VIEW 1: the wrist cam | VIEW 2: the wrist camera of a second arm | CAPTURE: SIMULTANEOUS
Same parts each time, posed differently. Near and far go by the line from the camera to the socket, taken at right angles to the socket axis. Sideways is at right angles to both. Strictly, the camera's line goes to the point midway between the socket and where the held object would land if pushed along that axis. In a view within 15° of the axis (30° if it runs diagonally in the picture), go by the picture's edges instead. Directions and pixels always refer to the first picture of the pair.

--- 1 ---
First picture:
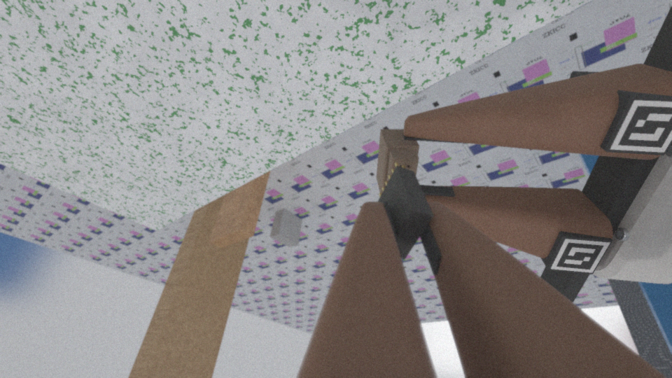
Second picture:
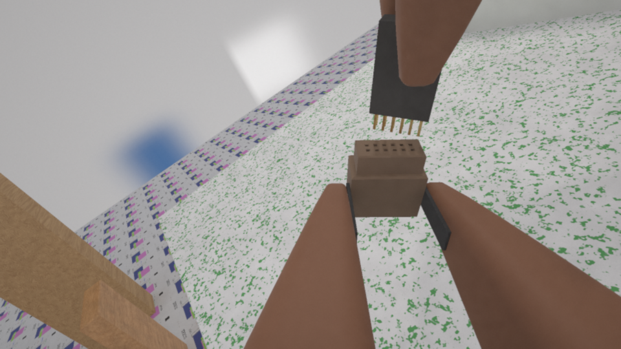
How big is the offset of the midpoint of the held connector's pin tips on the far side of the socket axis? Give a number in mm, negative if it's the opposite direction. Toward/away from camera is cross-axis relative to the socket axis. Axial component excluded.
-4
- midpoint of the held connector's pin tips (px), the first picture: (391, 180)
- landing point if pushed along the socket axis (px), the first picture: (390, 176)
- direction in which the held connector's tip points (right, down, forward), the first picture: [-0.01, -0.52, 0.85]

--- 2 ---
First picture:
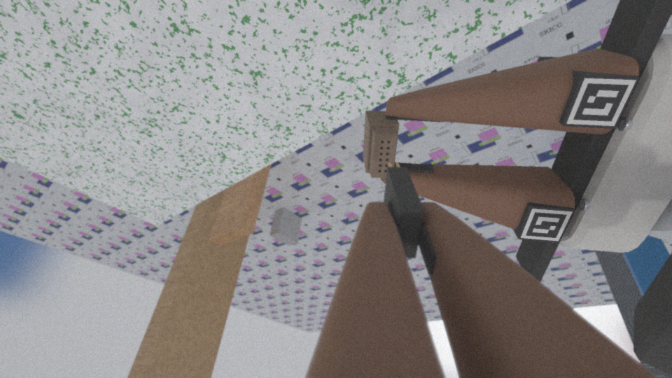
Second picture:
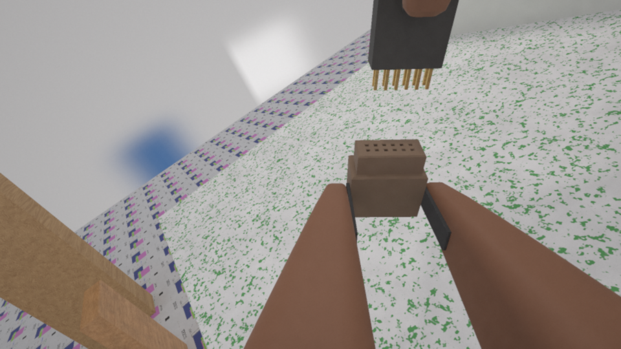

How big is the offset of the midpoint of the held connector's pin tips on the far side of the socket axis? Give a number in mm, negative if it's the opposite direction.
0
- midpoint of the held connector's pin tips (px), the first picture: (391, 180)
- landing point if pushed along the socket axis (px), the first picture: (384, 157)
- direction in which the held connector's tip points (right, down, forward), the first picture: [-0.01, -0.52, 0.85]

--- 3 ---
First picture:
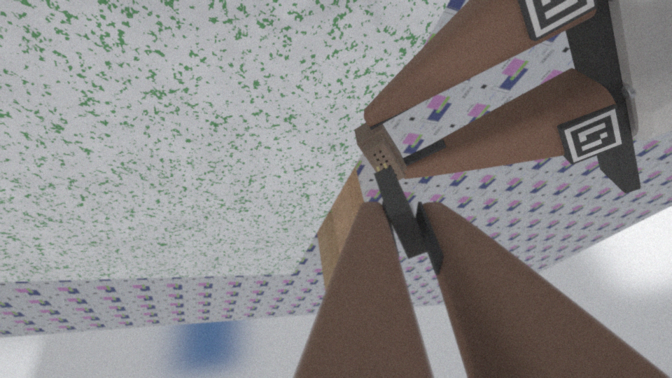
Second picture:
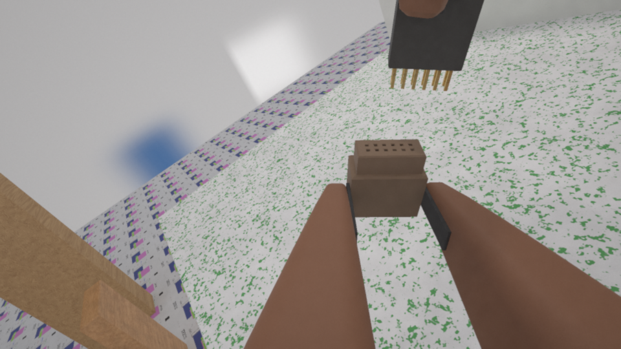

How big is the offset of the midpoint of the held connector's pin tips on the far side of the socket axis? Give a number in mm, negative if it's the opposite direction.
-4
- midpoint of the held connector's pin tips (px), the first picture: (387, 180)
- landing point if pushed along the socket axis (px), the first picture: (380, 156)
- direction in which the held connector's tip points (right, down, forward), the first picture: [-0.06, -0.51, 0.86]

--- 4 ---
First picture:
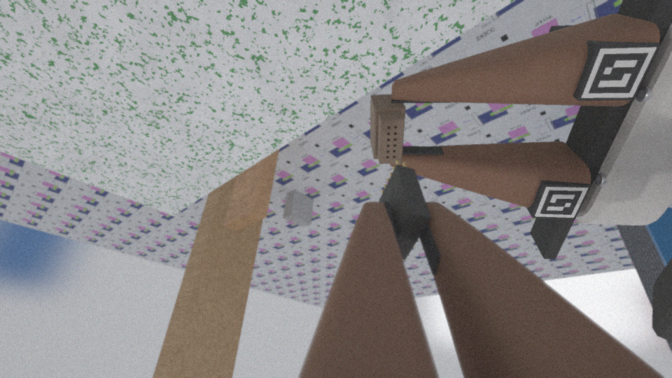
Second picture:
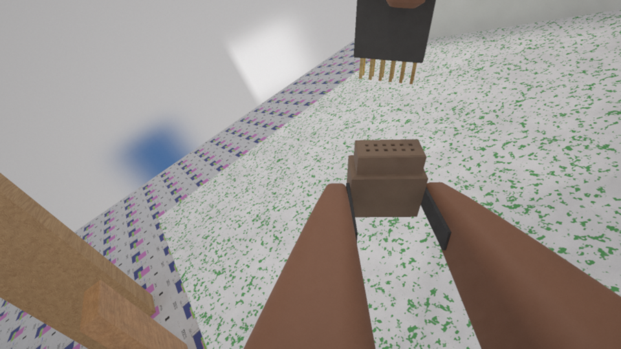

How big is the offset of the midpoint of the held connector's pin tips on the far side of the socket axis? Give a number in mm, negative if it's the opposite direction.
+2
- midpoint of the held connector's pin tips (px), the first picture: (393, 177)
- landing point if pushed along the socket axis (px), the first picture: (385, 150)
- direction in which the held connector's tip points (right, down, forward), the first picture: [0.02, -0.58, 0.82]

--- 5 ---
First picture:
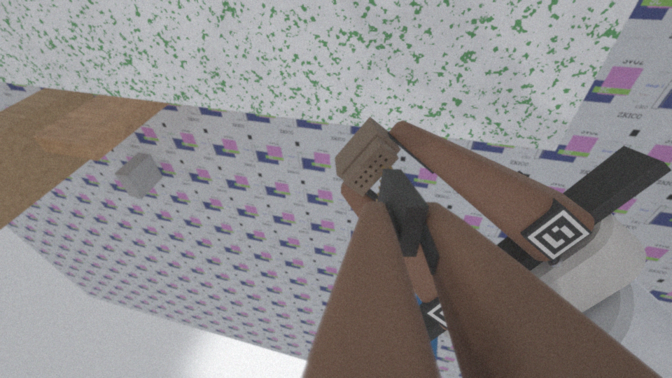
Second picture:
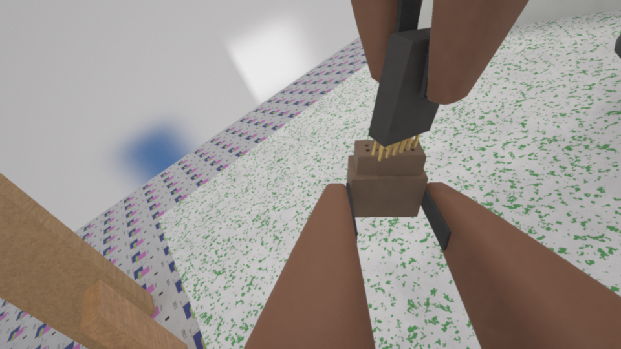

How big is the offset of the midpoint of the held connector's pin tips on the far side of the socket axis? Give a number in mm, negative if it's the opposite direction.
+5
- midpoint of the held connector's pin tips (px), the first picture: (383, 183)
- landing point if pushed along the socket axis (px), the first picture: (382, 180)
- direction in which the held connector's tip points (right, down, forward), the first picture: [-0.12, -0.45, 0.88]

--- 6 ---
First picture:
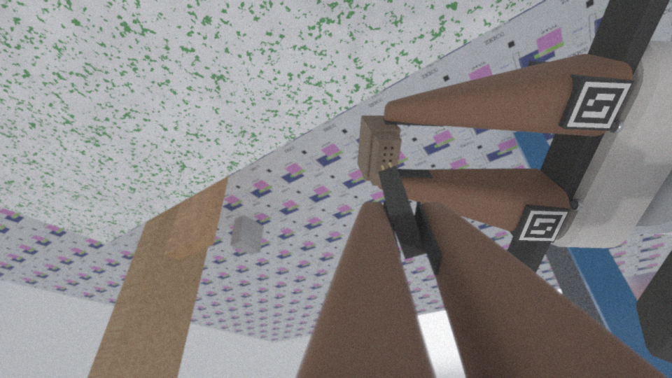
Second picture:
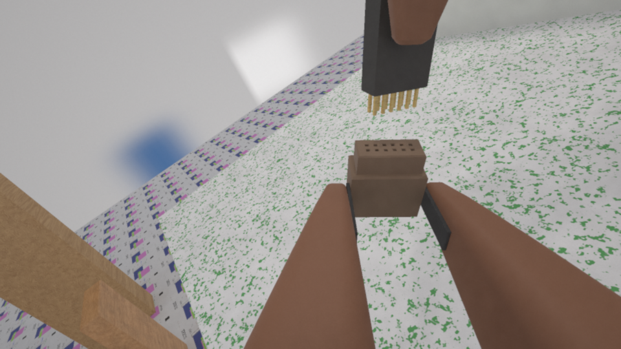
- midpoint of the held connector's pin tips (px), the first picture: (391, 180)
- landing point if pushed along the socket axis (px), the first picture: (382, 165)
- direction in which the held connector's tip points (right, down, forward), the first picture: [-0.01, -0.52, 0.85]
